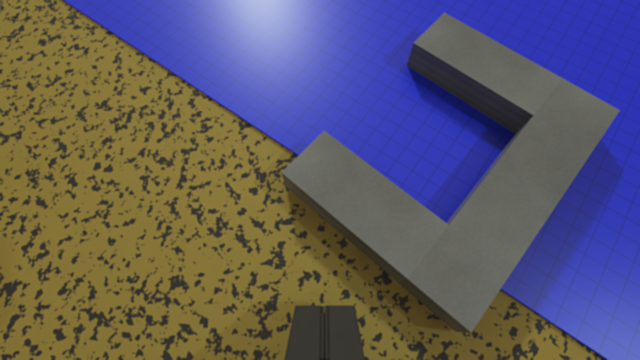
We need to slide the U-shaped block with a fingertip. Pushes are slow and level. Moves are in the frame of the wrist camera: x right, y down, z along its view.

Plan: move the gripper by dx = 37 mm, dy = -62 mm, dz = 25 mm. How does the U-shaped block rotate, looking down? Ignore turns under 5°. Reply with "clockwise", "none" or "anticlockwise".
clockwise

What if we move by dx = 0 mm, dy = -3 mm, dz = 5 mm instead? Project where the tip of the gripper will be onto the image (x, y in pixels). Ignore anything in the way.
[325, 316]
